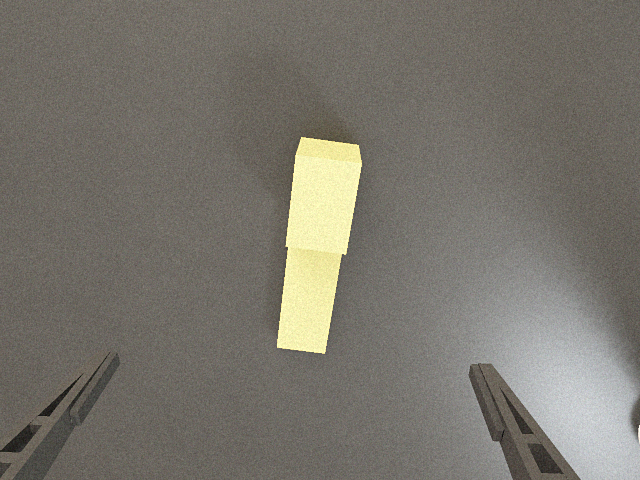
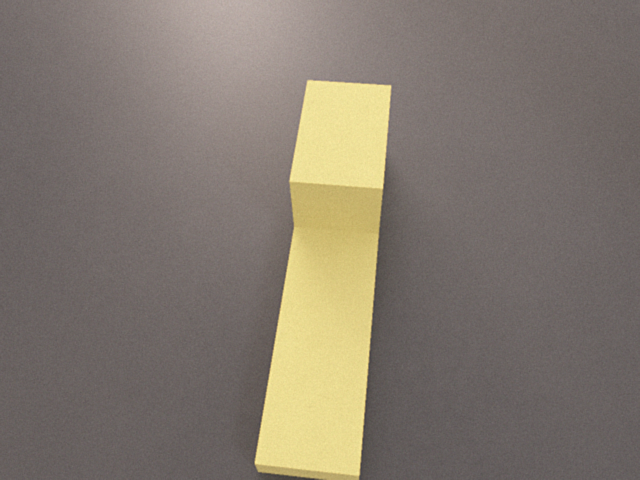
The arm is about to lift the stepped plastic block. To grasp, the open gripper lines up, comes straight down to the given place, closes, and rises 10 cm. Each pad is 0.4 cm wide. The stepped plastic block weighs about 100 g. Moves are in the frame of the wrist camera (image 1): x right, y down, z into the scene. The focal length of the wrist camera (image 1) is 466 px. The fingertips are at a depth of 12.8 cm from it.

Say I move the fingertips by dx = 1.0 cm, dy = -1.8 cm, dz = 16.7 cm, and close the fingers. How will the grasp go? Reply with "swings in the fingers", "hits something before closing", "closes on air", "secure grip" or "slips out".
closes on air

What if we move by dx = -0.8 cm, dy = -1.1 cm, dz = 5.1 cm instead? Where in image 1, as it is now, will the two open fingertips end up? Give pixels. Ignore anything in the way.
(154, 296) and (404, 303)

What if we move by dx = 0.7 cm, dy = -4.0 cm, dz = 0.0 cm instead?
(145, 213) and (495, 222)
